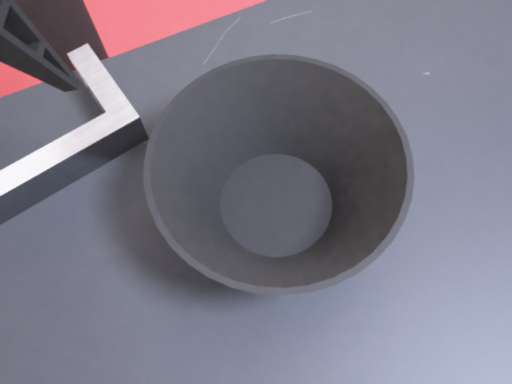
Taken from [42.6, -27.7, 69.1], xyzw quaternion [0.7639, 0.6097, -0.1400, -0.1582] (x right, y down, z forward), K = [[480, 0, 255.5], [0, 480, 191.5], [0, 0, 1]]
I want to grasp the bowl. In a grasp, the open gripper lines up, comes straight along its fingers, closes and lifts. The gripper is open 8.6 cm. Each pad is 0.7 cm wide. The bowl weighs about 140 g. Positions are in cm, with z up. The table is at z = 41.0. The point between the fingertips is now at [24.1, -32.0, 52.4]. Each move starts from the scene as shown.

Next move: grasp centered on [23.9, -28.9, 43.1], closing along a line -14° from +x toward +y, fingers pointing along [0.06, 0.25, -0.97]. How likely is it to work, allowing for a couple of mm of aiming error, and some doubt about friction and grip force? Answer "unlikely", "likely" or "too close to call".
unlikely

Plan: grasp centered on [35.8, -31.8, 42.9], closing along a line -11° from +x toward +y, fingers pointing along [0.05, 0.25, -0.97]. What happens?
A finger hits the bowl on the way in.
